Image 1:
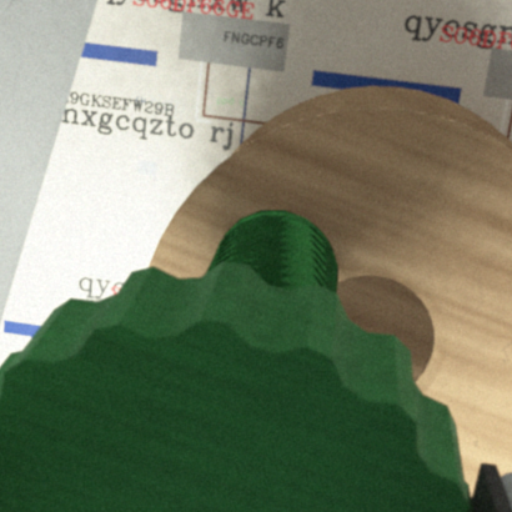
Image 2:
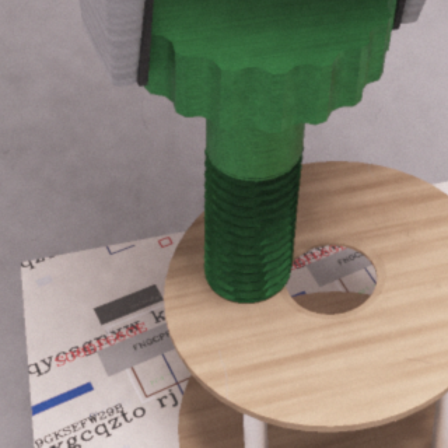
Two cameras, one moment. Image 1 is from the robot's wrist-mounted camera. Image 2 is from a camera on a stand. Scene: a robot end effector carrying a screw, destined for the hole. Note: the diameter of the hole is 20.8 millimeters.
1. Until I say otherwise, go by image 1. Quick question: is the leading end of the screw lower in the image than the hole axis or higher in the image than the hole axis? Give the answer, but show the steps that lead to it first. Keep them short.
Tip at (275, 269), hole at (368, 340)
Gap along the axis ≈ 1.0 mm
Pushed straight in, it lands at (276, 268)
Its miss has a component of 69.5 px toward the top of the picture
Scale that way ≈ 6.16 px/mm
Offset = 69.5 / 6.16 = 11.3 mm
Final answer: higher
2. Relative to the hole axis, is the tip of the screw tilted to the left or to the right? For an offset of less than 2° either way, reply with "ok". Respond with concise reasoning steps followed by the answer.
Tip at (275, 269)
50 mm back along its center line: (240, 403)
If it were straight, that would be at (235, 366)
The difference has a component of 4.7 px to the right
At about 8.7 px/mm, that's 4.7 / 8.7 = 0.5 mm
Its tail end leans asin(0.5 / 50) = 1° that way, so its tip points to the left
Final answer: ok
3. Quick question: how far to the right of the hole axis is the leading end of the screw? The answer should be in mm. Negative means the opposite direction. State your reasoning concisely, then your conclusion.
Tip at (275, 269), hole at (368, 340)
Gap along the axis ≈ 1.0 mm
Pushed straight in, it lands at (276, 268)
Its miss has a component of 94.2 px to the left
Scale that way ≈ 6.37 px/mm
Offset = 94.2 / 6.37 = 14.8 mm
Final answer: -14.8
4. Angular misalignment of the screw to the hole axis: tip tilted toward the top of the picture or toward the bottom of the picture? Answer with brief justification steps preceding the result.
Tip at (275, 269)
50 mm back along its center line: (240, 403)
If it were straight, that would be at (235, 366)
The difference has a component of 37.3 px toward the bottom of the picture
At about 8.3 px/mm, that's 37.3 / 8.3 = 4.5 mm
Its tail end leans asin(4.5 / 50) = 5° that way, so its tip points toward the top of the picture
Final answer: up
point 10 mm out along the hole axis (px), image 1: (367, 359)
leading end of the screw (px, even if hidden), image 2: (248, 269)
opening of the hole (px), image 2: (331, 274)
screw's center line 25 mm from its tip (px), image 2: (251, 198)
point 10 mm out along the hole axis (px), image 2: (332, 245)
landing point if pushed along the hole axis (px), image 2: (248, 272)
